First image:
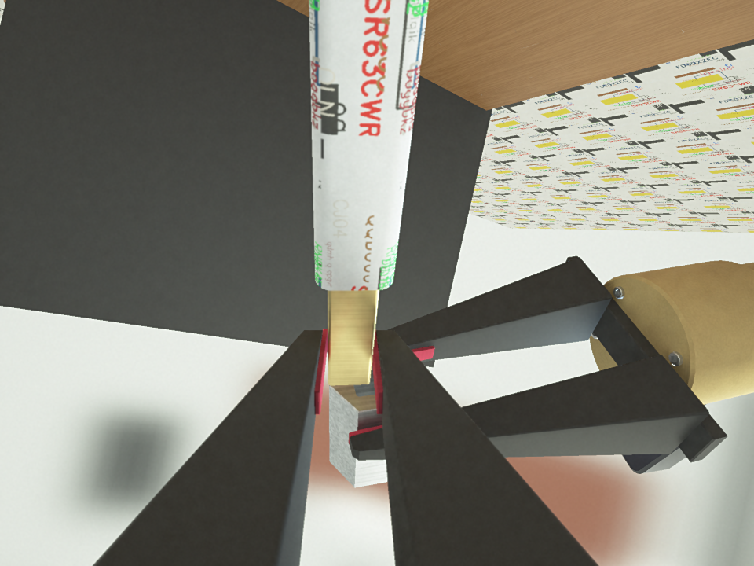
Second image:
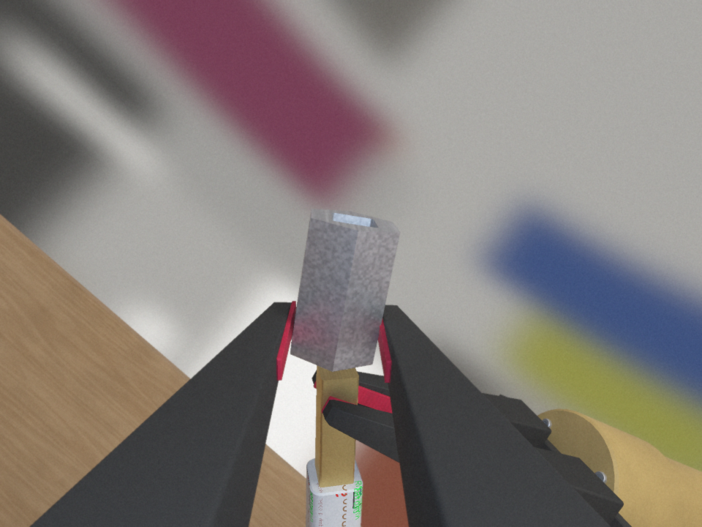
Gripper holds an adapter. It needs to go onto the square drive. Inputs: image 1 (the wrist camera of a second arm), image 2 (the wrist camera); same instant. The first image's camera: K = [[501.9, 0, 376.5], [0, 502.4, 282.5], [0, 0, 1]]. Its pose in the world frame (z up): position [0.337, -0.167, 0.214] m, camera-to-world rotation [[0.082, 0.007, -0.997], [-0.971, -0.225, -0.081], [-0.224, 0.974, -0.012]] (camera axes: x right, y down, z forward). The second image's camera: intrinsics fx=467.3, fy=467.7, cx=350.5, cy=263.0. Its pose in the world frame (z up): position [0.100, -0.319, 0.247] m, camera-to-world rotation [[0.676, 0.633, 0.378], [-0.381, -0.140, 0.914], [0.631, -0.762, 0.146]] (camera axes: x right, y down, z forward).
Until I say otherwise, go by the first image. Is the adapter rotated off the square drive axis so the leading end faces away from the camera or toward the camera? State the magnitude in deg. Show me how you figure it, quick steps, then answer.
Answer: Leading end at (371, 379)
20 mm back along its center line: (369, 418)
If it were straight, that would be at (368, 411)
The difference has a component of 6.7 px toward the camera
At about 2.44 px/mm, that's 6.7 / 2.44 = 2.7 mm
Its tail end leans asin(2.7 / 20) = 8° that way, so its leading end points away from the camera
Final answer: Away, 8°
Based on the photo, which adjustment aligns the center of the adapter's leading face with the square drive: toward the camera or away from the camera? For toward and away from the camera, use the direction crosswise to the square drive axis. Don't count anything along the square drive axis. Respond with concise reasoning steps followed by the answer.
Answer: The first image: leading end at (371, 379), square drive at (348, 367)
The second image: leading end at (330, 349), square drive at (337, 369)
Let g be the gap along the axis, d the offset away from the first image's camera, and s the offset to the right in the first image
s ≈ 8.0 mm
In the first image it looks 3.6 mm out along the axis: 0.59 g - 0.8 d + 0.03 s = 3.6
In the second image it looks 6.1 mm out along the axis: 0.87 g - 0.16 d - 0.47 s = 6.1
Solving: g = 12.2 mm, d = 4.8 mm
Final answer: Toward
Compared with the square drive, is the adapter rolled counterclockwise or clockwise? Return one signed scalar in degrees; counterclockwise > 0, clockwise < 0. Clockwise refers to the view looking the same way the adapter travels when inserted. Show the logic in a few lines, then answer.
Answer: Across its leading end, its midline runs from (331, 385) to (410, 374)
Matched to the square drive, that would run from (331, 380) to (411, 378)
So it's rolled about 8° clockwise
Final answer: -8
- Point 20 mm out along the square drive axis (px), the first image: (346, 403)
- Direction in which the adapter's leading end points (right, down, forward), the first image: [0.05, -0.81, -0.59]
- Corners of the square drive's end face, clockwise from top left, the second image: (316, 361), (351, 358), (359, 377), (321, 380)
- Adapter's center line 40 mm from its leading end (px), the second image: (353, 225)
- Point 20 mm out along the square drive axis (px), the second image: (339, 315)
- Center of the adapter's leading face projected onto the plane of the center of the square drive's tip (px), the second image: (329, 383)
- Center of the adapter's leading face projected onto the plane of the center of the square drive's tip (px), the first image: (374, 356)
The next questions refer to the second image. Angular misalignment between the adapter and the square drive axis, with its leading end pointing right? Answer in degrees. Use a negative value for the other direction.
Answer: -8
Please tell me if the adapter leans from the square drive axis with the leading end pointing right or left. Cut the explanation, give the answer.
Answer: Left
